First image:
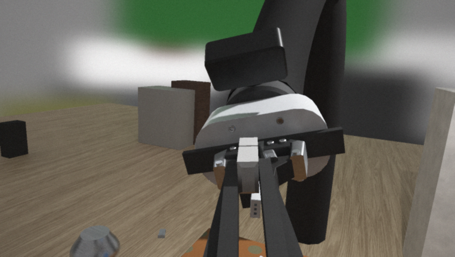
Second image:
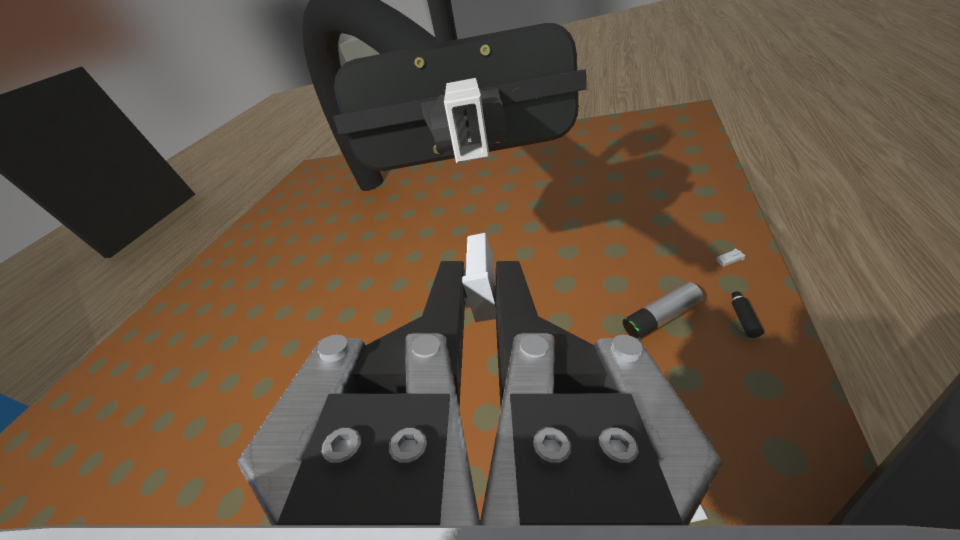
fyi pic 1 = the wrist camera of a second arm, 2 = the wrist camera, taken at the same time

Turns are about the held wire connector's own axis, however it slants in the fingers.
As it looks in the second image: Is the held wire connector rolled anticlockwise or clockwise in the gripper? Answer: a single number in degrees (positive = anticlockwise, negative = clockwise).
13
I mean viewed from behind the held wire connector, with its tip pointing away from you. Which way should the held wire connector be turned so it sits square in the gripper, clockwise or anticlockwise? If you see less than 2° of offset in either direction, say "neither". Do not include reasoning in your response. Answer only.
Clockwise
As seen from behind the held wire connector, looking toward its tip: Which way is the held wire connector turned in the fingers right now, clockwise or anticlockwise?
Anticlockwise
